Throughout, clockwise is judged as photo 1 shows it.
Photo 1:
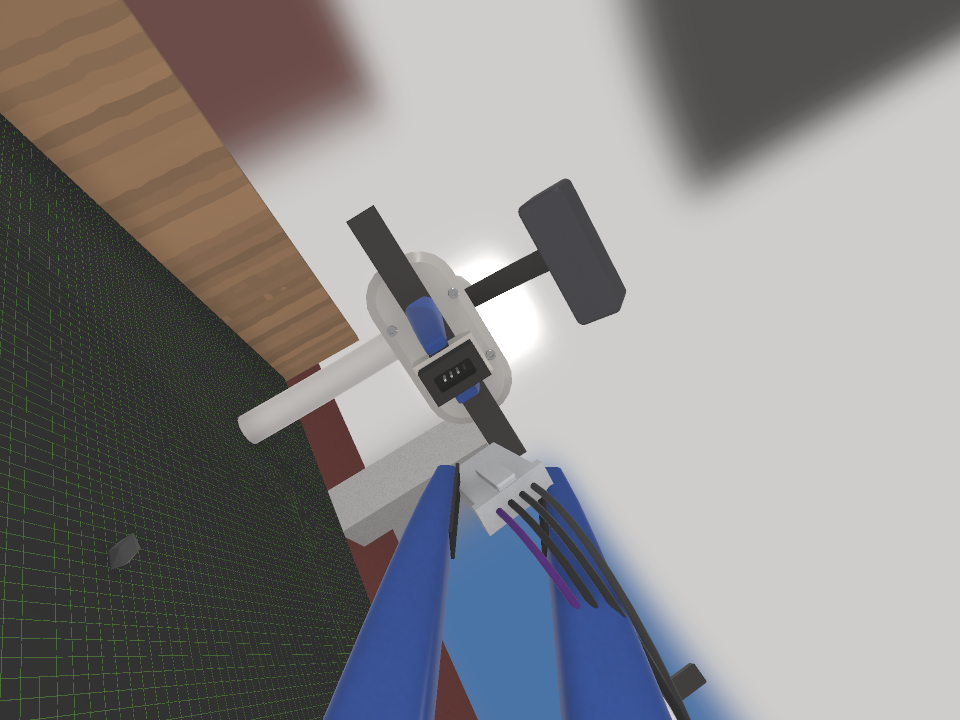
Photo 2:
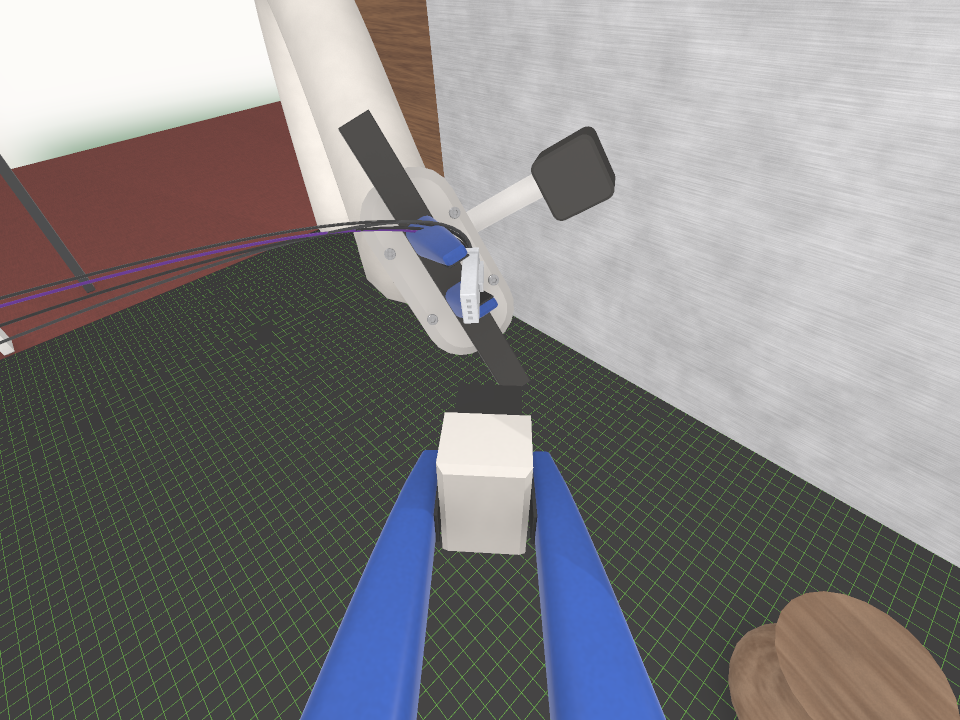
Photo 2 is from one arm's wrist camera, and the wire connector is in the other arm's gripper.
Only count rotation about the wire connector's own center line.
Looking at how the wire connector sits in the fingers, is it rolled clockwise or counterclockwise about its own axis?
counterclockwise
